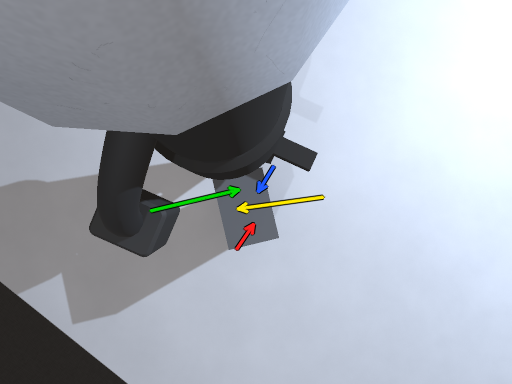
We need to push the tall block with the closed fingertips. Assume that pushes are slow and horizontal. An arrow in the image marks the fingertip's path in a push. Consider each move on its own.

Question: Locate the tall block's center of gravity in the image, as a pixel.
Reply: (247, 207)

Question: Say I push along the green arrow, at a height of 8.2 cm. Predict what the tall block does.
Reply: It starts to tip over.

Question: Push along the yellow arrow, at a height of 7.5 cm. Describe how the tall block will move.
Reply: It starts to tip over.
